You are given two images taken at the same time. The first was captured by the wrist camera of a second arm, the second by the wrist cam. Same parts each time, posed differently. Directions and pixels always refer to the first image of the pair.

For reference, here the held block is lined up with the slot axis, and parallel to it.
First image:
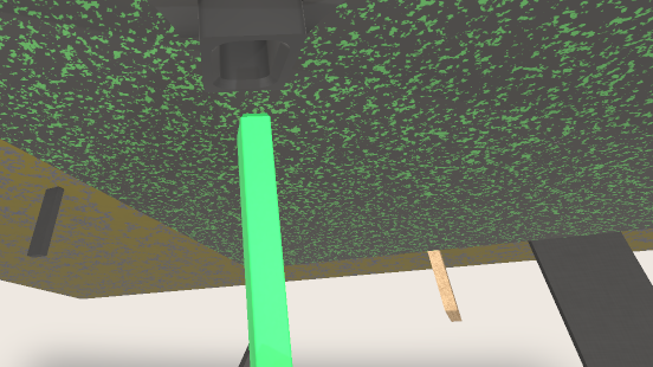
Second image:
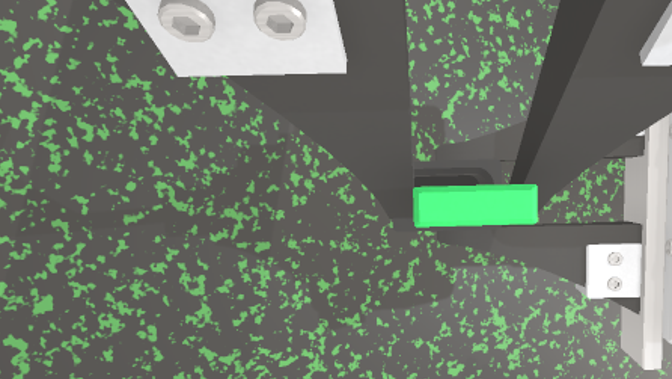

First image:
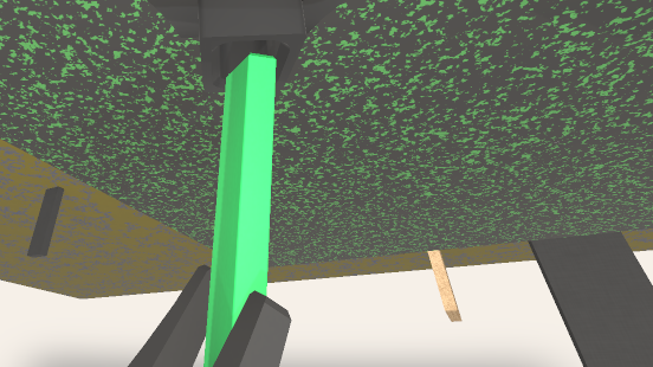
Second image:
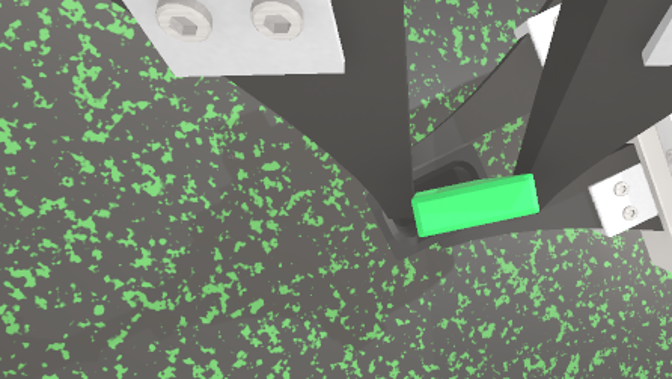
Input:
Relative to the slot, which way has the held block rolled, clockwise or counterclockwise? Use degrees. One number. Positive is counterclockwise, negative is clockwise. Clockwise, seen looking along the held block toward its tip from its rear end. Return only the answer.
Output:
-14
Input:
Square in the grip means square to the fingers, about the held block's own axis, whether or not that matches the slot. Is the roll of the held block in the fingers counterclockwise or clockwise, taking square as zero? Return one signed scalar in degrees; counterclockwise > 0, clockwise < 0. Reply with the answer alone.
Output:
10
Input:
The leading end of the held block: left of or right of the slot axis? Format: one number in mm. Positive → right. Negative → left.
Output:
0.4
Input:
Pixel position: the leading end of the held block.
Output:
(249,66)

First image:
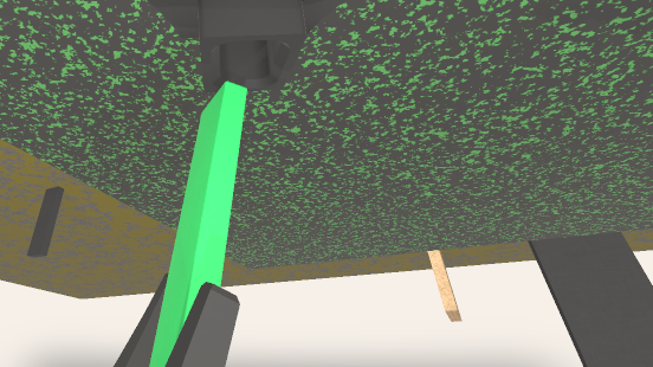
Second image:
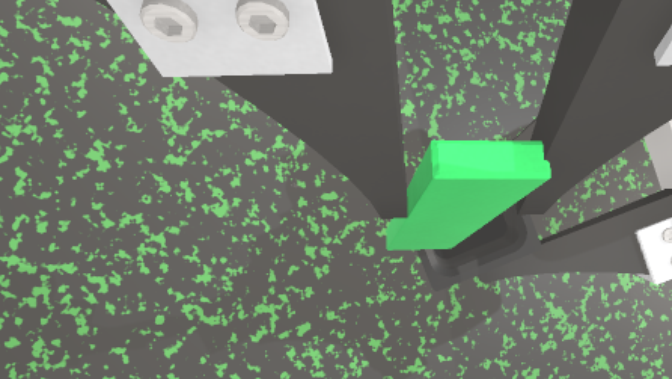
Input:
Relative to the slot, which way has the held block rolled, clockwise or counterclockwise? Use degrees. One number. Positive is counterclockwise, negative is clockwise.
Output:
-21
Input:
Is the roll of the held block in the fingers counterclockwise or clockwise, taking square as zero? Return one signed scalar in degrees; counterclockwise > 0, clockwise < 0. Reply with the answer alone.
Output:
1
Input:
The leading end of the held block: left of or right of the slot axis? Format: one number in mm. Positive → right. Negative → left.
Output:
-6.3
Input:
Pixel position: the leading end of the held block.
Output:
(223,99)

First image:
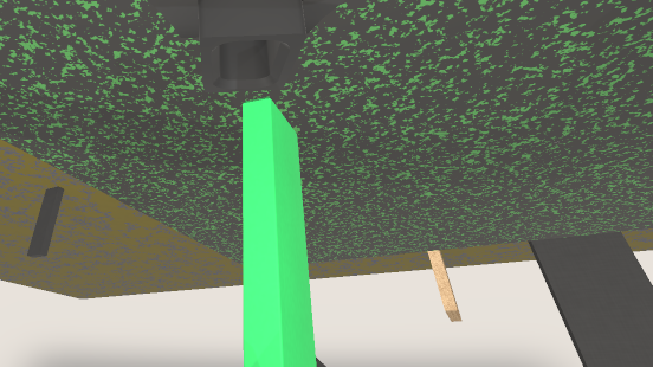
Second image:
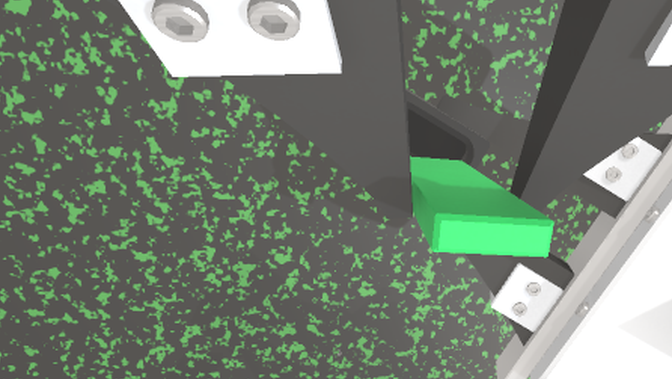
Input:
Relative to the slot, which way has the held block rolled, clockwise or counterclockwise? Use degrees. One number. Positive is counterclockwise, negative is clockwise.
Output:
25
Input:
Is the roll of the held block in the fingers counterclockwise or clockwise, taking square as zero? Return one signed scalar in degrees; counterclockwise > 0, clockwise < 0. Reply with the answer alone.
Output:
-7
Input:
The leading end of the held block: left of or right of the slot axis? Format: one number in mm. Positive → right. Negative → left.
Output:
4.2
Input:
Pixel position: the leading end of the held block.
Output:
(271,116)

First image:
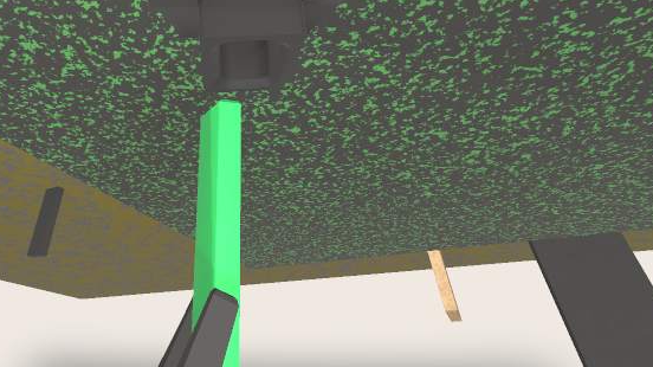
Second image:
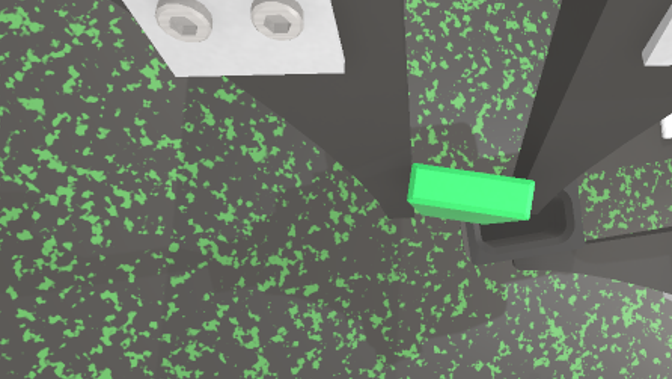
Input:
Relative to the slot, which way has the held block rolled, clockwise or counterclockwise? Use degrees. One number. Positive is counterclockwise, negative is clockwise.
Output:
-18
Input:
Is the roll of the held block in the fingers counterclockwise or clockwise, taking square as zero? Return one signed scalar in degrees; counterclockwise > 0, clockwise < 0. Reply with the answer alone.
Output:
-10
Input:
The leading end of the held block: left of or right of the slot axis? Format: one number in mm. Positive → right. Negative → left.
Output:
-7.5
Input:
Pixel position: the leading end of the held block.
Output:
(219,108)
